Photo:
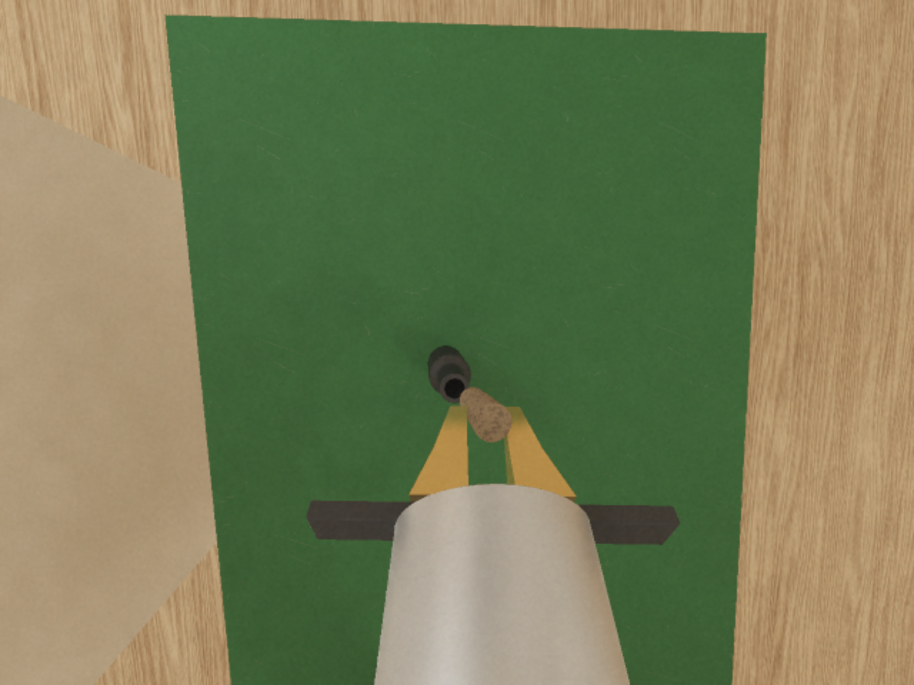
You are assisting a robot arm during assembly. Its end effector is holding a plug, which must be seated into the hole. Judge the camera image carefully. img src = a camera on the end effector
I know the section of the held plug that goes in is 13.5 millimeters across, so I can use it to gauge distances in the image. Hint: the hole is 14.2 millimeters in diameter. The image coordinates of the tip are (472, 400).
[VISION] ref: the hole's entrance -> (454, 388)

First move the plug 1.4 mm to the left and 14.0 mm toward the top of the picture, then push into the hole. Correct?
Not yet. That move goes the wrong way. Swing the plug's tail end 3° to the left and 3° toward the bottom of the picture, pivoting on its tip. Move the plug 1.4 mm to the left and 14.0 mm toward the bottom of the picture. Then guide it straight in.
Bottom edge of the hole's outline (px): (454, 398)
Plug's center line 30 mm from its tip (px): (486, 416)
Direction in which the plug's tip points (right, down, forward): [-0.14, -0.06, 0.99]
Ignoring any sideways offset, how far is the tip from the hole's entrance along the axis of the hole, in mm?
Can't tell exactly when looking along the axis: roughly 78 to 106 mm. A look from the side would help.
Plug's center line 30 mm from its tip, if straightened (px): (482, 419)
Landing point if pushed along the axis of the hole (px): (456, 368)
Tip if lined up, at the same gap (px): (469, 429)
